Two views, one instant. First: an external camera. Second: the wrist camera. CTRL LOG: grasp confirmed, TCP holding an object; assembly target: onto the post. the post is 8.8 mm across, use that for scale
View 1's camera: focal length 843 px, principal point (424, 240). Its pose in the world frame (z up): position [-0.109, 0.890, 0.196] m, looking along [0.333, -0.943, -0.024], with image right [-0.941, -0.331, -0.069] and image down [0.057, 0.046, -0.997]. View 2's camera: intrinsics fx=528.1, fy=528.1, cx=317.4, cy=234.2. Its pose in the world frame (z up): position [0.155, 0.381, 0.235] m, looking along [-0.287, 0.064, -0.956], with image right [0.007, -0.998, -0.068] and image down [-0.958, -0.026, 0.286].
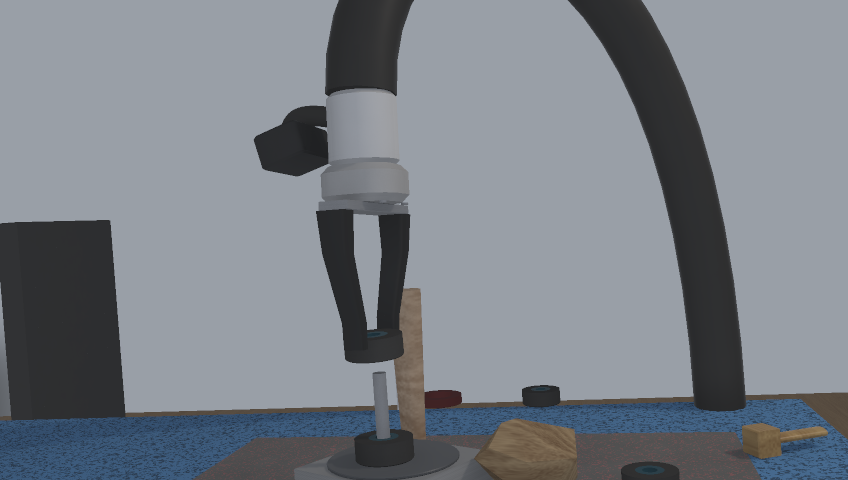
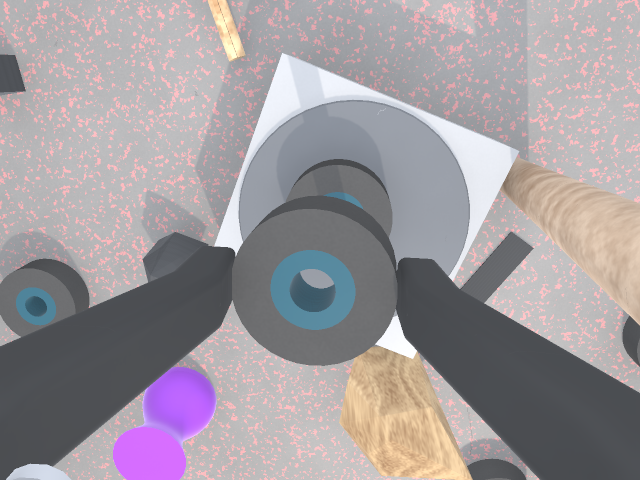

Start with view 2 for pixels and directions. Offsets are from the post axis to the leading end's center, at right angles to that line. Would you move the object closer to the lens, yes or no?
No
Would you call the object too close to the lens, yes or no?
Yes
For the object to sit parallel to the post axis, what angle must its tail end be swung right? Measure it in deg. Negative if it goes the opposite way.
+3
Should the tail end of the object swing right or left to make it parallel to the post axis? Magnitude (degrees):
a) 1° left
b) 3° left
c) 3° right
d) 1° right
c
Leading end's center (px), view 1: (374, 356)
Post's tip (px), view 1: (379, 372)
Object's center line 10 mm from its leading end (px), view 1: (373, 341)
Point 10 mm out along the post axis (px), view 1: (377, 357)
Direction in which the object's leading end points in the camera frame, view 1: [0.09, 0.99, 0.08]
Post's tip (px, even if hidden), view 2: (332, 259)
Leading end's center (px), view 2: (320, 268)
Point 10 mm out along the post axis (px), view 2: (330, 271)
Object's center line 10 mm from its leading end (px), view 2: (315, 283)
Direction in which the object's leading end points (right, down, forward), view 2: [0.13, -0.28, 0.95]
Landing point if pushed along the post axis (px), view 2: (322, 254)
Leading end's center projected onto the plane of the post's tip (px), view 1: (375, 373)
